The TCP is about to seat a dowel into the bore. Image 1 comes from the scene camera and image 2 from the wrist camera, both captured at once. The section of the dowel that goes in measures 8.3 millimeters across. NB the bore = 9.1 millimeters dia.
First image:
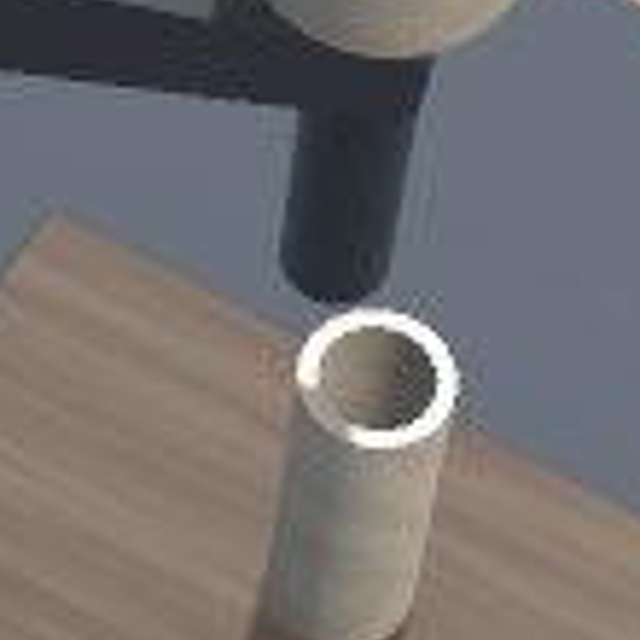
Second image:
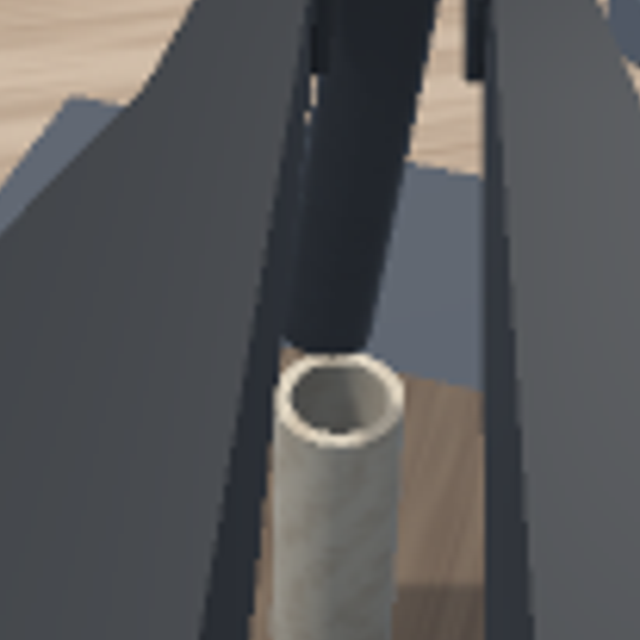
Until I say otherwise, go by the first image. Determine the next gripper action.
Tilt the dowel's upper end 7° further from the camera, pivoting on its tip. Shift the dowel 0.005 m to the right and 0.002 m nearer to the camera. Then guide it straight in.
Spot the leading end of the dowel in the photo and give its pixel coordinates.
(335, 254)
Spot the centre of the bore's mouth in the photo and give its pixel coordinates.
(377, 378)
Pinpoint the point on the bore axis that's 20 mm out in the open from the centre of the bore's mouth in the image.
(403, 237)
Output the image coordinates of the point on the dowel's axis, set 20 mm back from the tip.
(354, 133)
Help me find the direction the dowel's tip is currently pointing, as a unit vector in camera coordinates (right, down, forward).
[-0.03, 0.45, 0.89]
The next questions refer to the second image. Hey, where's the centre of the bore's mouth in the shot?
(340, 397)
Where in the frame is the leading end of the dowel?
(324, 324)
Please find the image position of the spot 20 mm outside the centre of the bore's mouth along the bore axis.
(346, 224)
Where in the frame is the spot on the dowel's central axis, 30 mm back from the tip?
(379, 29)
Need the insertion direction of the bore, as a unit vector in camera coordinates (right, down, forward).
[-0.05, 0.86, 0.50]
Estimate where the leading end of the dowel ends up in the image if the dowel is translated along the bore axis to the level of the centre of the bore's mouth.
(320, 435)
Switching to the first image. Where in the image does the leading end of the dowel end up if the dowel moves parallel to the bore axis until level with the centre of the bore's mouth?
(320, 345)
